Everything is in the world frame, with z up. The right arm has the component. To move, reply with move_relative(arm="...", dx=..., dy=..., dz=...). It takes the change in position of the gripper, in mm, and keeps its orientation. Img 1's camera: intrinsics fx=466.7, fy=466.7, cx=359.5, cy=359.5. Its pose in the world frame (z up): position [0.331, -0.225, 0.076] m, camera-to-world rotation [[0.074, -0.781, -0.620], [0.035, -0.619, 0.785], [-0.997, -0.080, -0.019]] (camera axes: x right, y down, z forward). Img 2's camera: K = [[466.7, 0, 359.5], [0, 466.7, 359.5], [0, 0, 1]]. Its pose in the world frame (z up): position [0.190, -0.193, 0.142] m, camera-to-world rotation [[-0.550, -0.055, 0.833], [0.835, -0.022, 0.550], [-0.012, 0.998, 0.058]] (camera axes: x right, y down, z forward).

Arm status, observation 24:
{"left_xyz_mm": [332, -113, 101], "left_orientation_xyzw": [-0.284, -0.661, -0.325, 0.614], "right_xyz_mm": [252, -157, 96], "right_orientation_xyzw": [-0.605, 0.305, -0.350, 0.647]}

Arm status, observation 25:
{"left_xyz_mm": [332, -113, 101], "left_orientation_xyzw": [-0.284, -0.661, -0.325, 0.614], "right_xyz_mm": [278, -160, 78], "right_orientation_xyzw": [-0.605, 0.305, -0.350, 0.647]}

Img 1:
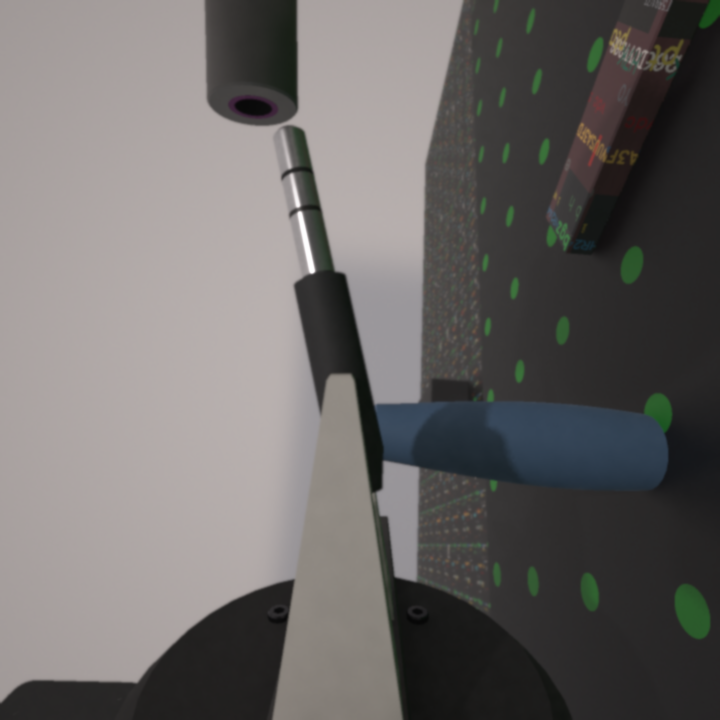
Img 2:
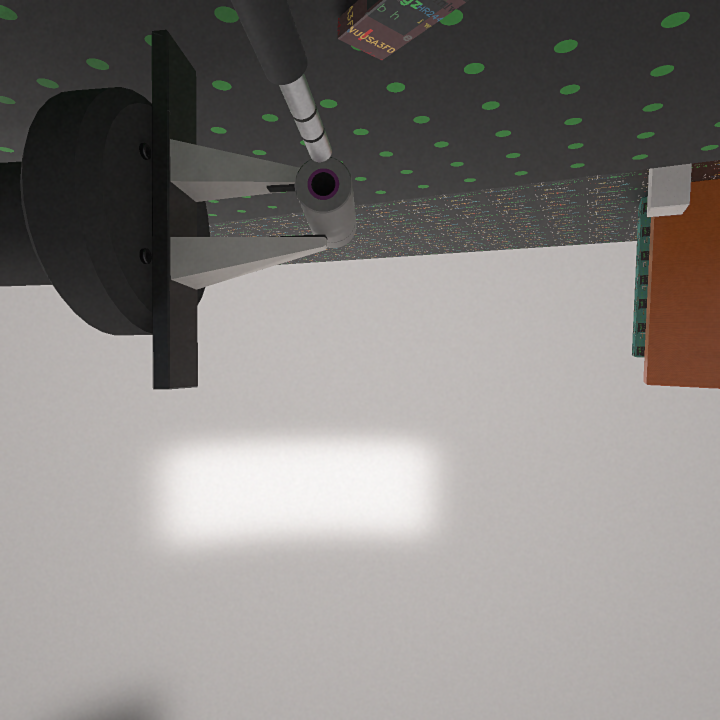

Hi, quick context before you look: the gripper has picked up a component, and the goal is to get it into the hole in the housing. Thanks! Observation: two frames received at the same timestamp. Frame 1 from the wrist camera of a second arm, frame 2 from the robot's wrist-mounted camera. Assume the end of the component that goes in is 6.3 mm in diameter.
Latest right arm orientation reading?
[-0.605, 0.305, -0.350, 0.647]
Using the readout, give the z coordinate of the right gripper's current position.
78
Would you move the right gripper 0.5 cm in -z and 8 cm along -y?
move_relative(arm="right", dx=0, dy=-80, dz=-5)
